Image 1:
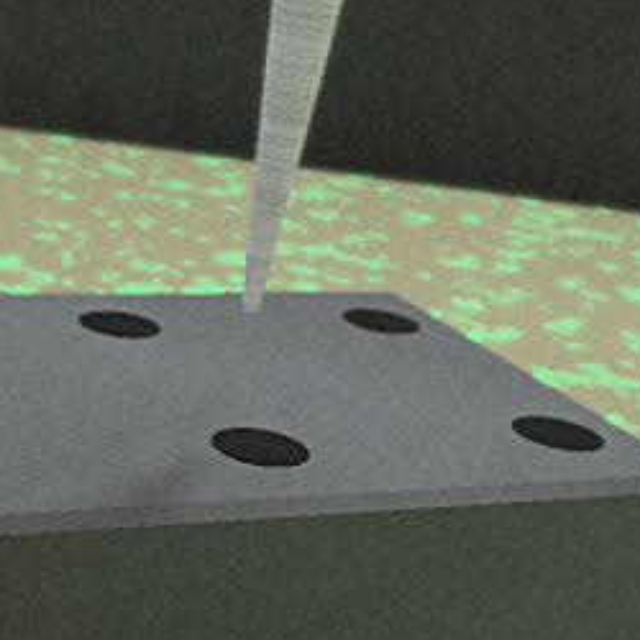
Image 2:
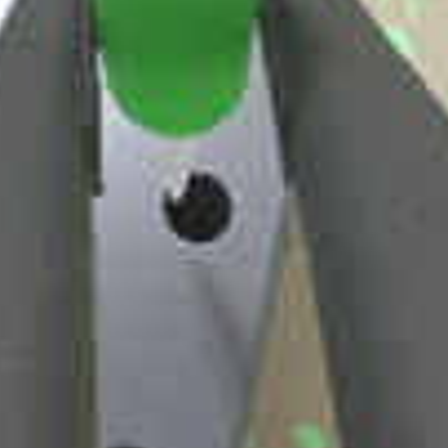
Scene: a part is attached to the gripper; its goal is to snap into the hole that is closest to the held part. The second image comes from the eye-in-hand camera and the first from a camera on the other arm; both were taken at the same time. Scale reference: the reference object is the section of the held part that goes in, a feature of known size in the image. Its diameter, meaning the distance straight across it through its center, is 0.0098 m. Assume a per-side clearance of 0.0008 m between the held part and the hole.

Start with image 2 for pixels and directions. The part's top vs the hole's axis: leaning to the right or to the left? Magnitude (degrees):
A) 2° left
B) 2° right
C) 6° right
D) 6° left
B

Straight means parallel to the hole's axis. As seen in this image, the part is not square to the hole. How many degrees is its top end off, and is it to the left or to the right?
2 degrees, to the right

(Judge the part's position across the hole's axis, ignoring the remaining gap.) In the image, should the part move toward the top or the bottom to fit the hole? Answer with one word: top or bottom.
top

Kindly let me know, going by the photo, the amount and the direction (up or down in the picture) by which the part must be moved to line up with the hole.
Up, 1.9 mm
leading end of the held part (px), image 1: [249, 309]
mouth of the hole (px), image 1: [260, 447]
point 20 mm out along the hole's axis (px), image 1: [287, 278]
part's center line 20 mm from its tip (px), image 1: [281, 136]
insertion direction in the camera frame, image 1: [-0.12, 0.96, 0.26]
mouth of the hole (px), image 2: [197, 207]
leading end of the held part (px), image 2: [175, 193]
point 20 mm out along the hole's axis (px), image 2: [194, 171]
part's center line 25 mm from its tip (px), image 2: [175, 141]
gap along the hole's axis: 15.6 mm
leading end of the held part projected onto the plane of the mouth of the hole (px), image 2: [179, 219]
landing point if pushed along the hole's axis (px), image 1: [229, 439]

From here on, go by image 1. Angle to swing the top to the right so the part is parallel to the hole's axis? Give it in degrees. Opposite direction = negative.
-2

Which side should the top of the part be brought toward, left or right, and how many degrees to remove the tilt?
Left, 2°
